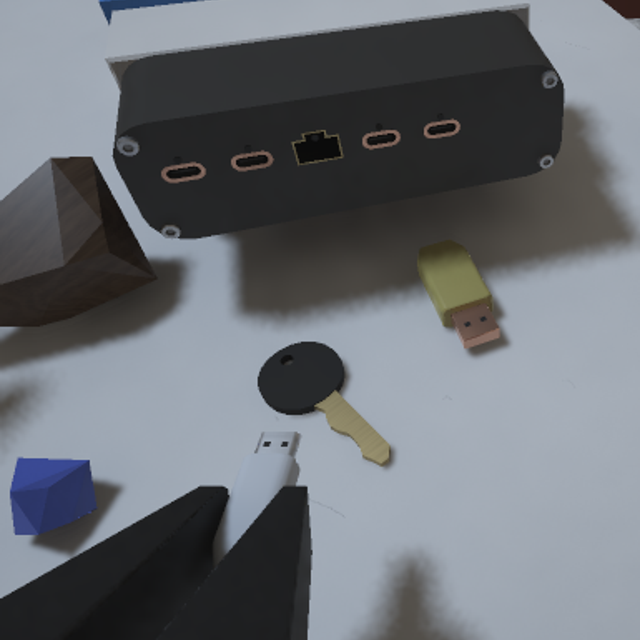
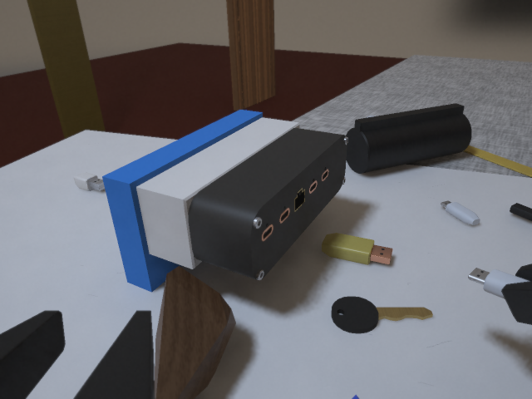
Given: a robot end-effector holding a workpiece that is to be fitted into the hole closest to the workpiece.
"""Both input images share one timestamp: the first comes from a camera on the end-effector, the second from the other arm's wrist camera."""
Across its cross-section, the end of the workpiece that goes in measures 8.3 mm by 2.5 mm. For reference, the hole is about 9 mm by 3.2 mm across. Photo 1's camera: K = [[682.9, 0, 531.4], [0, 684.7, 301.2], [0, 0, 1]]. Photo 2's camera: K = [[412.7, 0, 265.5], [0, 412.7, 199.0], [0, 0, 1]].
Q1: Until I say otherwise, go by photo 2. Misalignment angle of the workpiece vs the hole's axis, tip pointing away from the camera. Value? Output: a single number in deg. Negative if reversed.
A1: 18

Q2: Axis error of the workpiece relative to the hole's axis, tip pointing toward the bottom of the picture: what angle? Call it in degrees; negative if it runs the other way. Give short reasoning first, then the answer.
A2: Tip at (471, 273)
10 mm back along its center line: (496, 282)
If it were straight, that would be at (498, 280)
The difference has a component of 2.5 px toward the bottom of the picture
At about 2.41 px/mm, that's 2.5 / 2.41 = 1.0 mm
Its back end leans asin(1.0 / 10) = 6° that way, so its tip points toward the top of the picture
Answer: -6

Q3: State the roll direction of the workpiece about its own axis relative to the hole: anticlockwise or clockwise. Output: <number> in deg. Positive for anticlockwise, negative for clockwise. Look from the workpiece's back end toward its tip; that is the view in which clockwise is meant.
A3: 0

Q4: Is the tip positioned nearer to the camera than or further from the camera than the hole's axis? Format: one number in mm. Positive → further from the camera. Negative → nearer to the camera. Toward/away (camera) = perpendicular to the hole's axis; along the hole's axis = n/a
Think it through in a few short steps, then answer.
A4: Photo 2: tip at (471, 273), hole at (284, 215)
Photo 1: tip at (281, 434), hole at (252, 161)
Let g be the gap along the axis, d the offset away from photo 2's camera, and s the offset downward in photo 2
s ≈ 4.2 mm
In photo 2 it looks 83.9 mm out along the axis: 0.92 g + 0.4 d = 83.9
In photo 1 it looks 0.5 mm across the axis (right is positive): 0.92 d - 0.39 s = 0.5
Solving: g = 90.2 mm, d = 2.3 mm
Answer: 2.3

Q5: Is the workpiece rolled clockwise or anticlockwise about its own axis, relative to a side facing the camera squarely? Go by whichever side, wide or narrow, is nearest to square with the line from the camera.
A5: Anticlockwise
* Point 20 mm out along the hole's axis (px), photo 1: (256, 204)
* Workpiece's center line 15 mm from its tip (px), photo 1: (260, 499)
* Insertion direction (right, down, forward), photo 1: [-0.31, -0.71, 0.63]
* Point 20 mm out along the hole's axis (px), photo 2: (320, 224)
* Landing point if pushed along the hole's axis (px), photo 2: (284, 223)
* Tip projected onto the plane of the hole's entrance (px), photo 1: (255, 174)
